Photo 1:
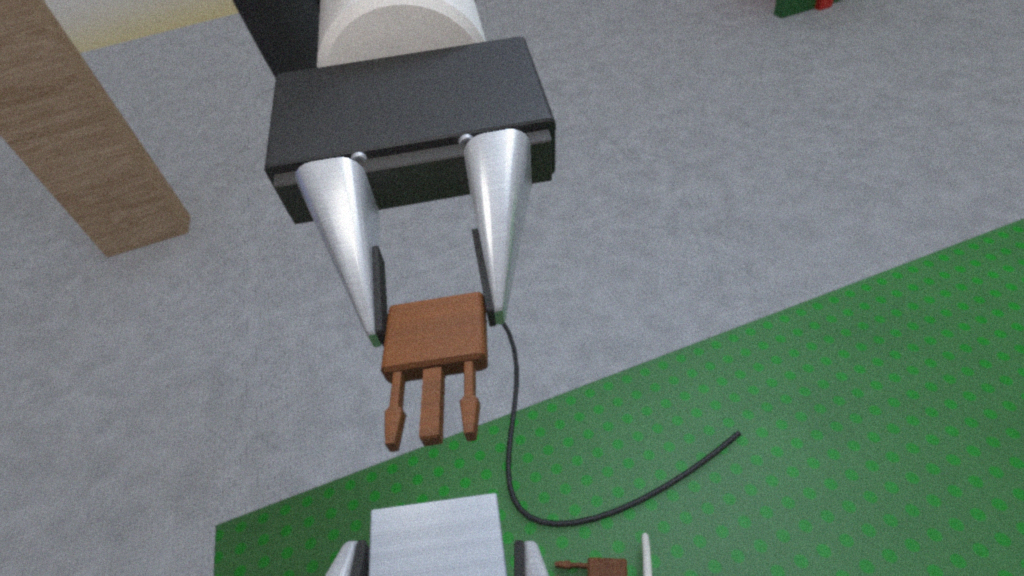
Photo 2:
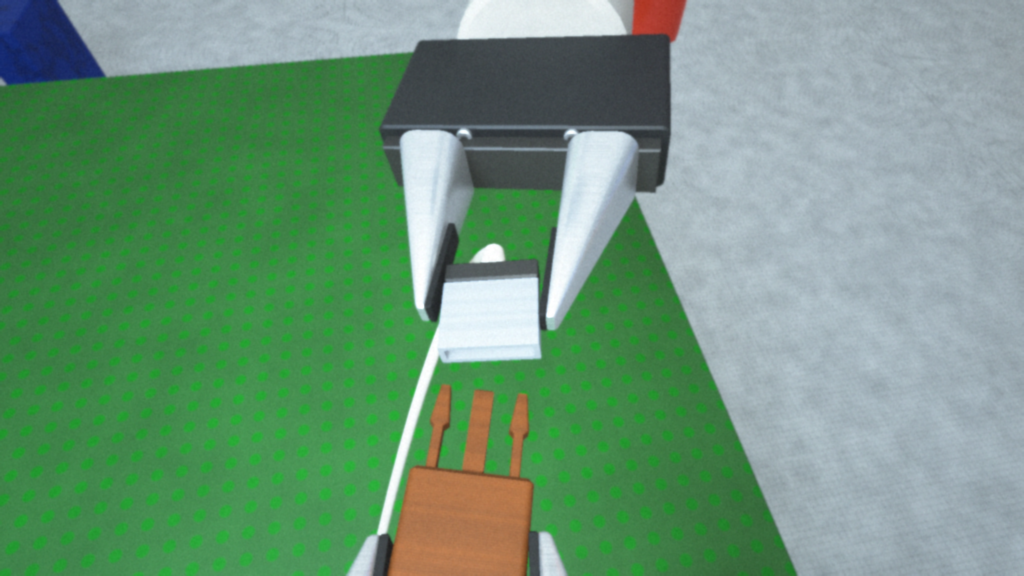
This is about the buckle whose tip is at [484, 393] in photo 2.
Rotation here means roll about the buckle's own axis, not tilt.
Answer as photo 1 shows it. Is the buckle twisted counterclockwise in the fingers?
Yes
